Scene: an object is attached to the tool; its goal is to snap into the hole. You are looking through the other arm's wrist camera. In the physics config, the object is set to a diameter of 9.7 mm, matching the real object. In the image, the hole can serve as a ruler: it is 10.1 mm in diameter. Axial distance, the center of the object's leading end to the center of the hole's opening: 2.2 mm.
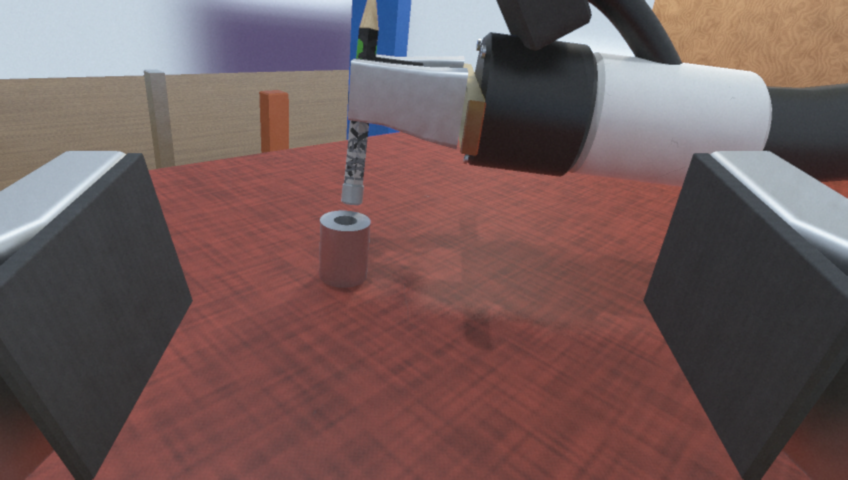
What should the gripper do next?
Swing the object's back end 3 degrees left and 15 degrees toward the camera, pivoting on its leading end. Shift the object 2 mm left and 14 mm toward the camera. Then push it straight in.

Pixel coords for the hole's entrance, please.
(345, 220)

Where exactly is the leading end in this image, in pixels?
(351, 203)

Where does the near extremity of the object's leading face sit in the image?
(351, 205)

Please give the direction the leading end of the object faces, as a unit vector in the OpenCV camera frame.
[-0.12, 0.98, 0.17]

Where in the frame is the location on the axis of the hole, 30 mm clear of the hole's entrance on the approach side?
(348, 153)

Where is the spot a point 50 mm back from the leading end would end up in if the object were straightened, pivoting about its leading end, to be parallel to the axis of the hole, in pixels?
(356, 91)

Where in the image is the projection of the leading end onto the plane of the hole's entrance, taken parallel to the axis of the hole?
(351, 208)

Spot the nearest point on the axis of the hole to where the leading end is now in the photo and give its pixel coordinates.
(345, 215)
